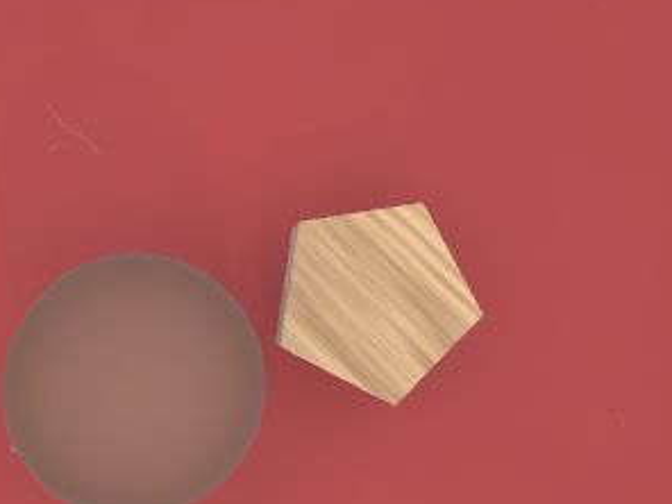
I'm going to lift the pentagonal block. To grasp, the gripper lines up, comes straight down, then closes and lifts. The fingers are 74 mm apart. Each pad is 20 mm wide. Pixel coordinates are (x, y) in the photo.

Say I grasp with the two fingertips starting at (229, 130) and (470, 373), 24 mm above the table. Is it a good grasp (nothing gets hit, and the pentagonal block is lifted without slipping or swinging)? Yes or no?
No
